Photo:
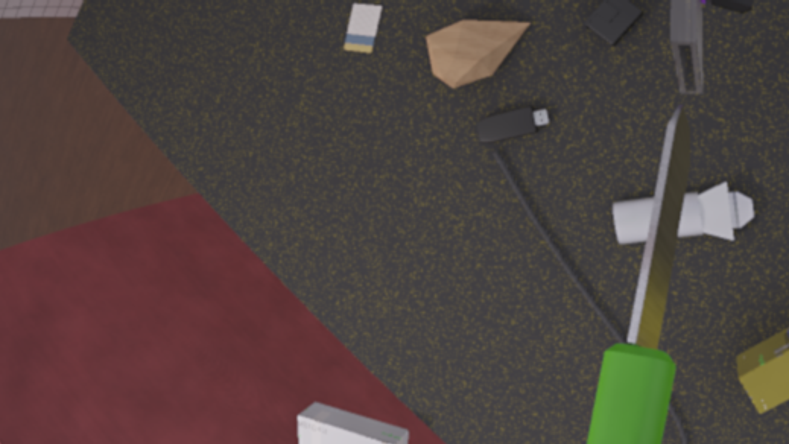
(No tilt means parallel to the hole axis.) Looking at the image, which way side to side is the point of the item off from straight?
Right
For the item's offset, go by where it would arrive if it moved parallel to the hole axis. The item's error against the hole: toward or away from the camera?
Toward
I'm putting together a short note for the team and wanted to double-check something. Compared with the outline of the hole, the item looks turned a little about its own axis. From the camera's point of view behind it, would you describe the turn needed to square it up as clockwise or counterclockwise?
Clockwise
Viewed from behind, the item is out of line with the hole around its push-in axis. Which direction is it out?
Counterclockwise
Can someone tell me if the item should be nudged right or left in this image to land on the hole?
It should be nudged right.
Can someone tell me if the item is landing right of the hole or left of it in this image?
It's landing left of it.
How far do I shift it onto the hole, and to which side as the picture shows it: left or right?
0.6 mm to the right
